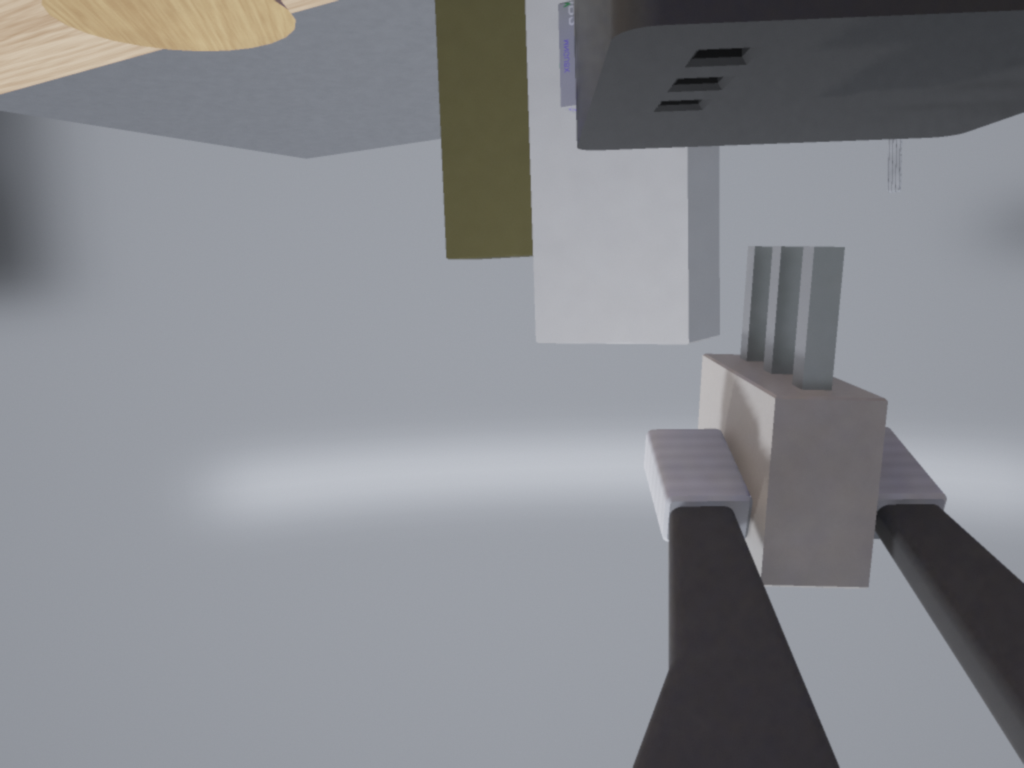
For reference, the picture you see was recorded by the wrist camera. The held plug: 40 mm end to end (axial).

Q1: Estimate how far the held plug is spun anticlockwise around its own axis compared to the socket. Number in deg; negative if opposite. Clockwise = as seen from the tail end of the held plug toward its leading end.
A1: -1

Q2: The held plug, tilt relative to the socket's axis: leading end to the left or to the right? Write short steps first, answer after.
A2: Leading end at (790, 246)
30 mm back along its center line: (772, 463)
If it were straight, that would be at (788, 465)
The difference has a component of 15.3 px to the left
At about 7.54 px/mm, that's 15.3 / 7.54 = 2.0 mm
Its tail end leans asin(2.0 / 30) = 4° that way, so its leading end points to the right
Answer: Right

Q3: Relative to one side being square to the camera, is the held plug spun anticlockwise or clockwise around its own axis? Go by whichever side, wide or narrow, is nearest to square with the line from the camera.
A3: Clockwise

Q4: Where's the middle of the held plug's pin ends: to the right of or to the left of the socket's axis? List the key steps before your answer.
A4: Leading end at (790, 246), socket at (700, 84)
Gap along the axis ≈ 20.0 mm
Pushed straight in, it lands at (791, 91)
Its miss has a component of 91.8 px to the right
Scale that way ≈ 8.2 px/mm
Offset = 91.8 / 8.2 = 11.2 mm
Answer: Right

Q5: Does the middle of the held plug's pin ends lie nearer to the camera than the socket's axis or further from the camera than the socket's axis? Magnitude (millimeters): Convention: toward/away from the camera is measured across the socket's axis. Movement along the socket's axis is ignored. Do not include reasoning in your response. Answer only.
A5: 9.0 mm further

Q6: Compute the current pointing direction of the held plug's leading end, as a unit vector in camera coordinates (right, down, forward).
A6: [0.02, -0.99, -0.17]

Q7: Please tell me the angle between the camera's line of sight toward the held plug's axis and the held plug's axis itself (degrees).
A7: 90
